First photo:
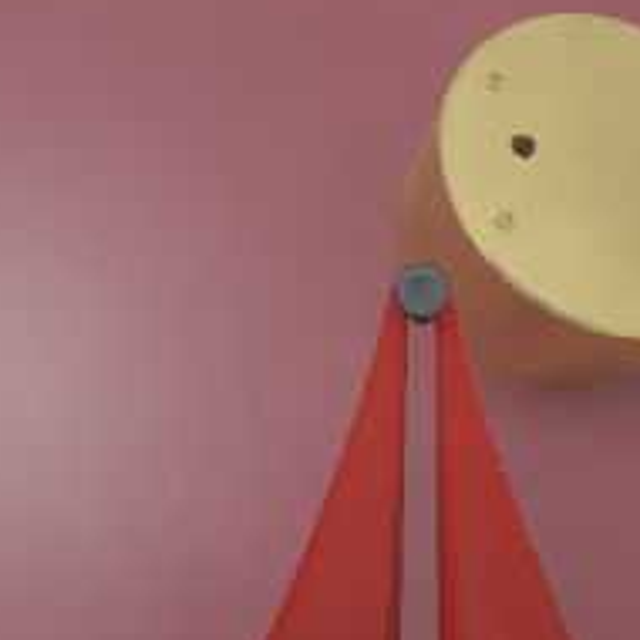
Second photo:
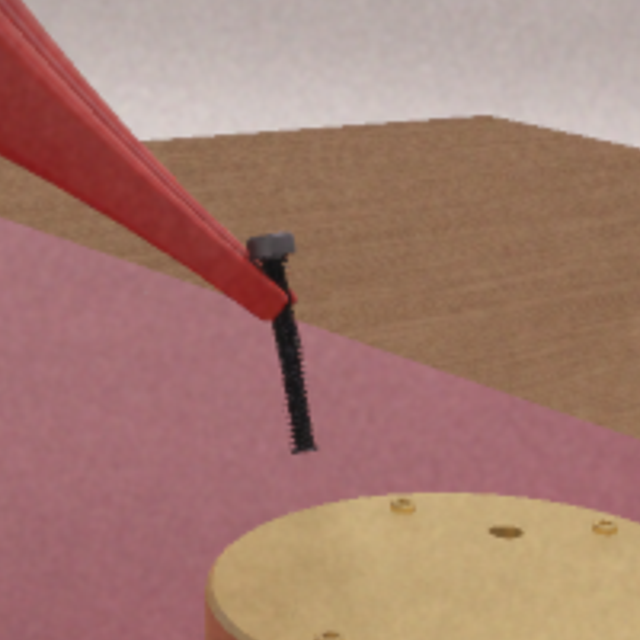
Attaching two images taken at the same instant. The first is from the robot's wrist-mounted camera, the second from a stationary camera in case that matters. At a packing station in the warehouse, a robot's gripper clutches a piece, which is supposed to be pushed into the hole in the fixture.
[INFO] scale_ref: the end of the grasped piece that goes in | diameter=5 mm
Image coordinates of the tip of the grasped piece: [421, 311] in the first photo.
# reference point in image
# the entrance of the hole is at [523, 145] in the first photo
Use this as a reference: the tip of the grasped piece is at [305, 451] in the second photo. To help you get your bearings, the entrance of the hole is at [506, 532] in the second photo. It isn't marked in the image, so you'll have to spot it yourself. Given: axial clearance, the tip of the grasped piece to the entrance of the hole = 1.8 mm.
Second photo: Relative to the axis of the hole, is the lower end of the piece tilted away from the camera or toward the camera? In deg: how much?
15 degrees toward

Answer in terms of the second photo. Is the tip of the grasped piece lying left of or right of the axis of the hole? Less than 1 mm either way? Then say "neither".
Left

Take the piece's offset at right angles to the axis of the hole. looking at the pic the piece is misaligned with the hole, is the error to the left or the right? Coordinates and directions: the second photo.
to the left

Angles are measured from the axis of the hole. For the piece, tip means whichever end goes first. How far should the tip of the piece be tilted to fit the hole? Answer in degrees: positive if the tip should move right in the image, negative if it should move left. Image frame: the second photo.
-12°

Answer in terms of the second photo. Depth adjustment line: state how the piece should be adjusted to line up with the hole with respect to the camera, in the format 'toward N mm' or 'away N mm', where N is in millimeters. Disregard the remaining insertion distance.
toward 28 mm

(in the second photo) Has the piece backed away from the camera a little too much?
Yes
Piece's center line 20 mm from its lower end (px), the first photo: [422, 300]
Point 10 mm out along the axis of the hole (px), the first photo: [539, 120]
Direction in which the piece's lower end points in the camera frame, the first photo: [0.01, 0.20, 0.98]
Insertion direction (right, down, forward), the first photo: [-0.21, 0.42, 0.88]
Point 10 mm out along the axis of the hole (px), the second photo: [510, 469]
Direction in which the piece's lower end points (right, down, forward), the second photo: [0.15, 0.98, 0.12]
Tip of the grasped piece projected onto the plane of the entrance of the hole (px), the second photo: [305, 462]
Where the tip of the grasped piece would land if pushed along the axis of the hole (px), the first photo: [419, 314]

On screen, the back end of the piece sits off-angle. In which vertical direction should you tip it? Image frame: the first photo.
Up

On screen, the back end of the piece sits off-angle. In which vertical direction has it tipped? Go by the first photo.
Down
